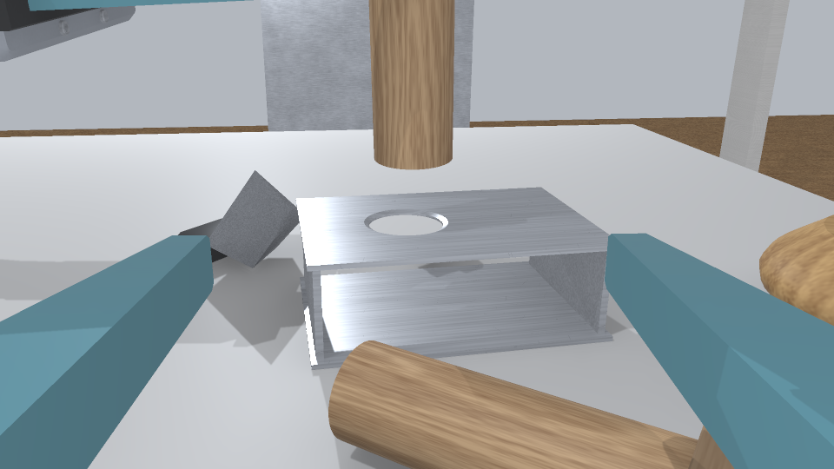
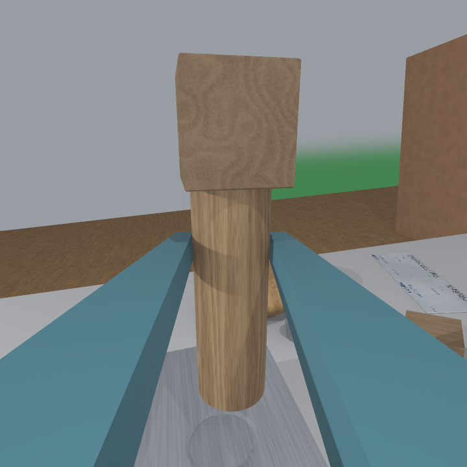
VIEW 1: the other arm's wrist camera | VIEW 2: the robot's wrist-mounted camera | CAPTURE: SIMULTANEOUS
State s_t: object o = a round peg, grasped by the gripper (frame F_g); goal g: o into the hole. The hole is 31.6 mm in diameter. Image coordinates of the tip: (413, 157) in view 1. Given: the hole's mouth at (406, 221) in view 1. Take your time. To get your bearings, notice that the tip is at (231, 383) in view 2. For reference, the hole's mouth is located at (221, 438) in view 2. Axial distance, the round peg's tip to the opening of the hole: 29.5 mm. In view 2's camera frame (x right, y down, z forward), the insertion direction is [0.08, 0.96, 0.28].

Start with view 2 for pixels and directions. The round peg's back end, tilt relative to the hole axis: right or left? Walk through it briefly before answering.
Tip at (231, 383)
50 mm back along its center line: (231, 288)
If it were straight, that would be at (221, 287)
The difference has a component of 9.2 px right
At about 2.34 px/mm, that's 9.2 / 2.34 = 3.9 mm
Its back end leans asin(3.9 / 50) = 4° that way, so its tip points left
Final answer: right
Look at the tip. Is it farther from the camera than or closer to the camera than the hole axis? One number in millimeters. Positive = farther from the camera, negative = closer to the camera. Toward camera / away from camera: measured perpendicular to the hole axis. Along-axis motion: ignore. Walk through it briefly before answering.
View 2: tip at (231, 383), hole at (221, 438)
View 1: tip at (413, 157), hole at (406, 221)
Let g be the gap along the axis, d the offset away from view 2's camera, and s the offset to the right in view 2
s ≈ 7.9 mm
In view 2 it looks 20.7 mm out along the axis: 0.66 g + 0.75 d - 0.02 s = 20.7
In view 1 it looks 25.7 mm out along the axis: 0.95 g + 0.03 d - 0.31 s = 25.7
Solving: g = 29.6 mm, d = 1.8 mm
Final answer: 1.8
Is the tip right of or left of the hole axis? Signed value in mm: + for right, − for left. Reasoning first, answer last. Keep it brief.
Tip at (231, 383), hole at (221, 438)
Gap along the axis ≈ 29.5 mm
Pushed straight in, it lands at (236, 432)
Its miss has a component of 16.0 px right
Scale that way ≈ 2.03 px/mm
Offset = 16.0 / 2.03 = 7.9 mm
Final answer: 7.9
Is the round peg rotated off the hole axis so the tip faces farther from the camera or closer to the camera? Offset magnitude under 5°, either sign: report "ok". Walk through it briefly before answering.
Tip at (231, 383)
50 mm back along its center line: (231, 288)
If it were straight, that would be at (221, 287)
The difference has a component of 1.4 px closer to the camera
At about 1.04 px/mm, that's 1.4 / 1.04 = 1.3 mm
Its back end leans asin(1.3 / 50) = 1° that way, so its tip points farther from the camera
Final answer: ok
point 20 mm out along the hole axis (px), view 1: (406, 175)
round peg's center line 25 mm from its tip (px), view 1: (412, 94)
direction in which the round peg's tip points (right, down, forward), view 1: [0.01, 0.91, 0.41]
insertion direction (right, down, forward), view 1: [-0.01, 0.94, 0.34]
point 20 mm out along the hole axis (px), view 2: (217, 405)
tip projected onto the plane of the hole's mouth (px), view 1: (412, 227)
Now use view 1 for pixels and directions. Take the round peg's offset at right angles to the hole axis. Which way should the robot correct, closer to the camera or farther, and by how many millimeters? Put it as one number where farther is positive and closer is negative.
+7.6 mm
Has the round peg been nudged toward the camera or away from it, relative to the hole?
Toward it
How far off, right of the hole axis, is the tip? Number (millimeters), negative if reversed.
2.8
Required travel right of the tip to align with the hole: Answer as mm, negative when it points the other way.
-2.8
